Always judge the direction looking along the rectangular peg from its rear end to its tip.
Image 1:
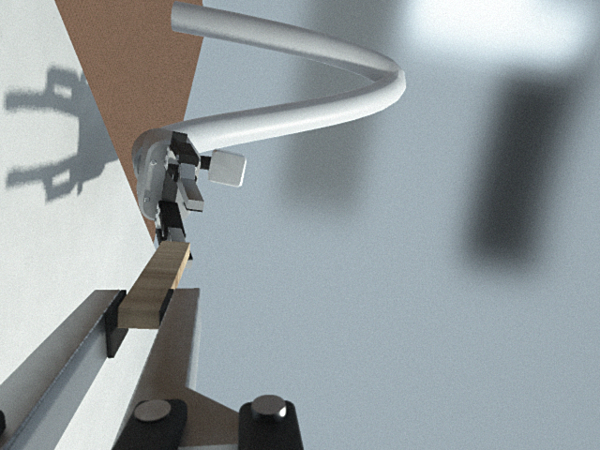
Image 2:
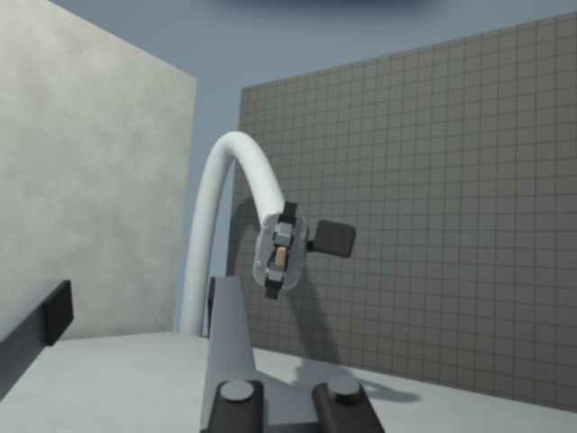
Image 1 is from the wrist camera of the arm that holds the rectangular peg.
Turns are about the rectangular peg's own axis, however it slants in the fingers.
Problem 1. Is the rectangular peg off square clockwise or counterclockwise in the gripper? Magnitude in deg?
clockwise, 5°
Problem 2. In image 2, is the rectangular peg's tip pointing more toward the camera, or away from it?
toward
